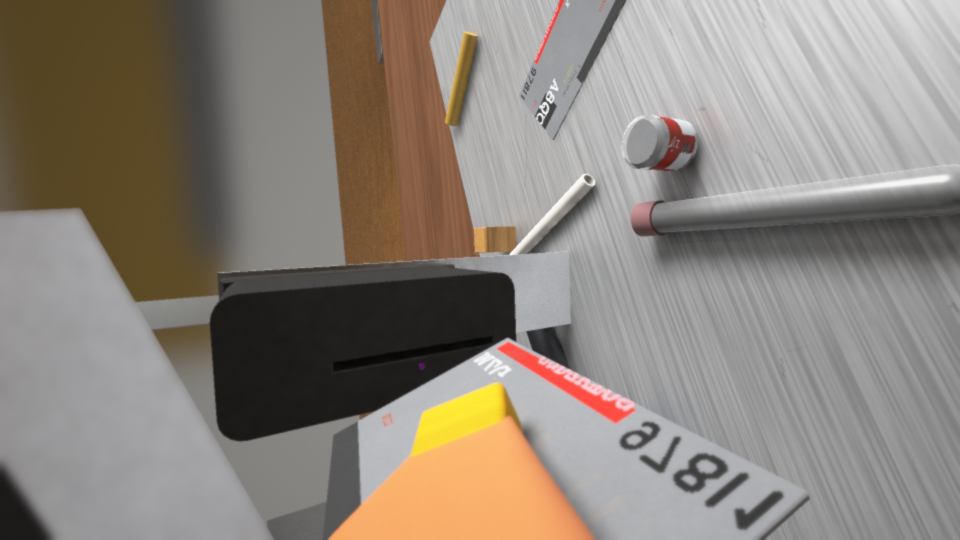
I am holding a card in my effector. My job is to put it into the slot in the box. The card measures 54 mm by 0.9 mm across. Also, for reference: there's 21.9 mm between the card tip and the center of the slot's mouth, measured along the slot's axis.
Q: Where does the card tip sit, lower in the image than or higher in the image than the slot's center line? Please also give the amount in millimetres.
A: 3.4 mm lower
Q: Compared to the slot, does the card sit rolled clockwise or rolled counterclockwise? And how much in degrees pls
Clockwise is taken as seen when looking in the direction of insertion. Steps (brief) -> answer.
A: Across its tip, its midline runs from [339, 433] to [504, 341]
Matched to the slot, that would run from [329, 398] to [511, 372]
So it's rolled about 22° counterclockwise
Final answer: 22 degrees counterclockwise
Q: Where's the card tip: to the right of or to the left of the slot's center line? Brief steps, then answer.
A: Tip at [426, 384], slot at [421, 352]
Gap along the axis ≈ 21.9 mm
Pushed straight in, it lands at [402, 365]
Its miss has a component of 18.9 px left
Scale that way ≈ 2.92 px/mm
Offset = 18.9 / 2.92 = 6.5 mm
Final answer: Left
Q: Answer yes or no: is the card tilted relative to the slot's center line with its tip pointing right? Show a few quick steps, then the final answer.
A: Tip at [426, 384]
10 mm back along its center line: [433, 395]
If it were straight, that would be at [440, 395]
The difference has a component of 7.1 px left
At about 3.64 px/mm, that's 7.1 / 3.64 = 2.0 mm
Its rear end leans asin(2.0 / 10) = 12° that way, so its tip points right
Final answer: Yes
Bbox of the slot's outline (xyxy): [332, 335, 493, 372]
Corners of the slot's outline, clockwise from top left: [332, 362], [493, 335], [493, 343], [333, 372]
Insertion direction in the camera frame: [-0.49, -0.03, 0.87]
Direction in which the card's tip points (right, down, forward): [-0.30, 0.00, 0.95]
